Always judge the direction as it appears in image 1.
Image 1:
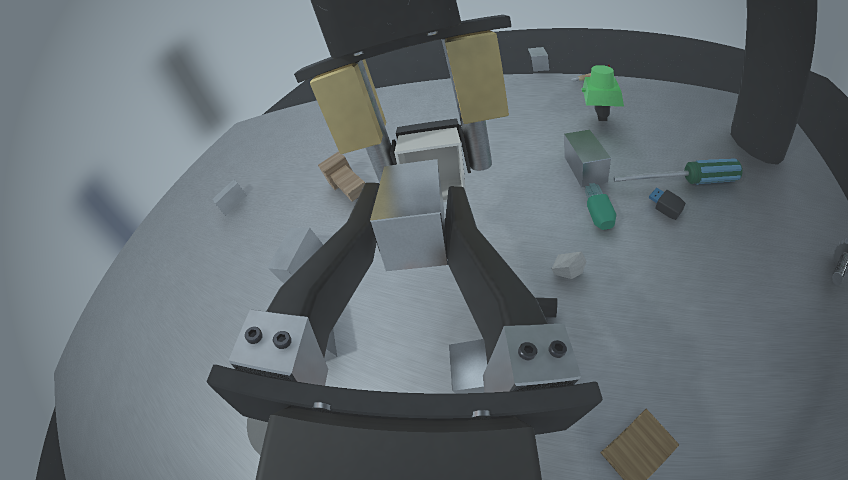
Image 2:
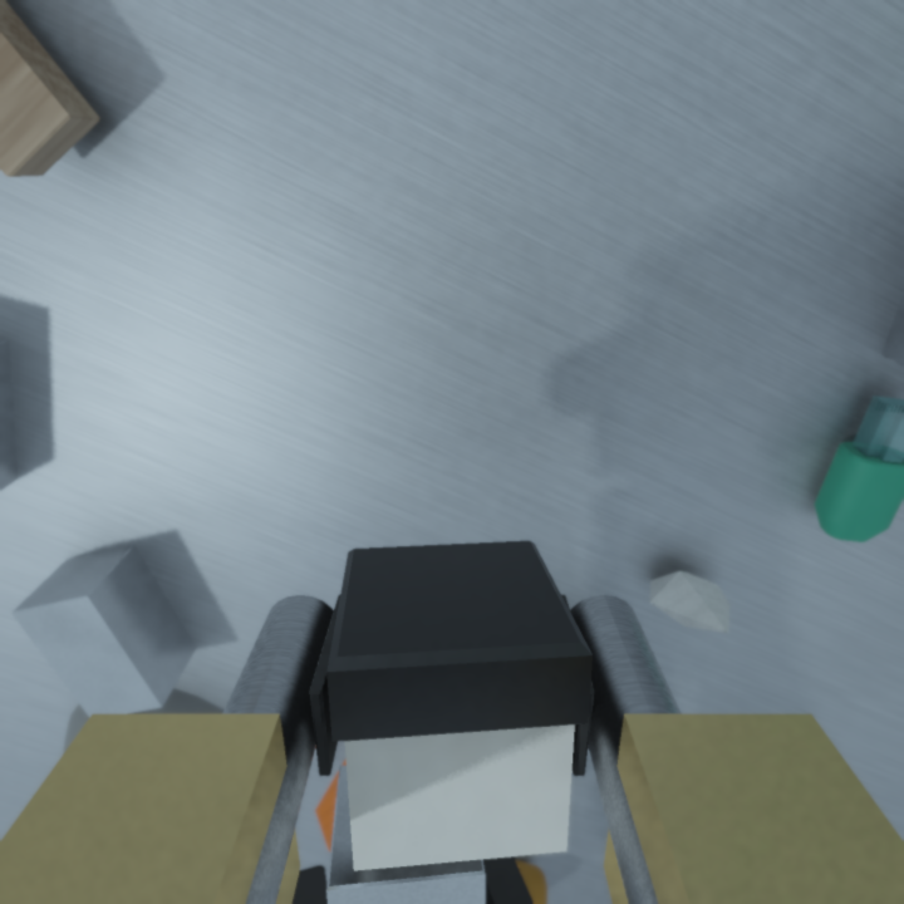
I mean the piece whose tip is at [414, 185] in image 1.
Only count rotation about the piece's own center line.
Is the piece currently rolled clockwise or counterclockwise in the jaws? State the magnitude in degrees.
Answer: Counterclockwise, 11°
